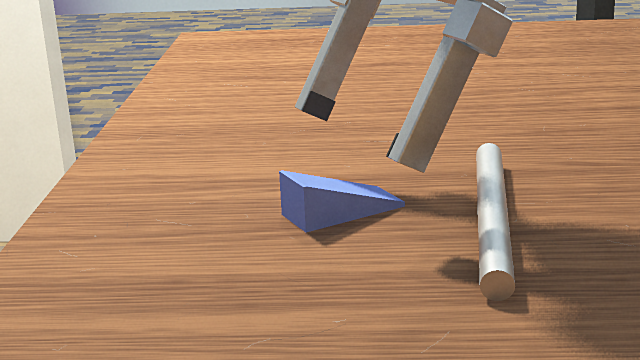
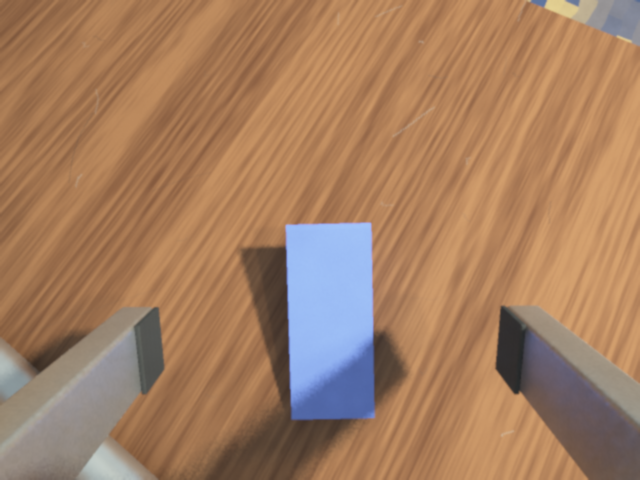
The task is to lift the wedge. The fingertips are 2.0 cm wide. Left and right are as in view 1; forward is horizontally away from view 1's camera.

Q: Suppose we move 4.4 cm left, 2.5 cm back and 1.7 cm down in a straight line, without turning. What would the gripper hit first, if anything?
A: Nothing
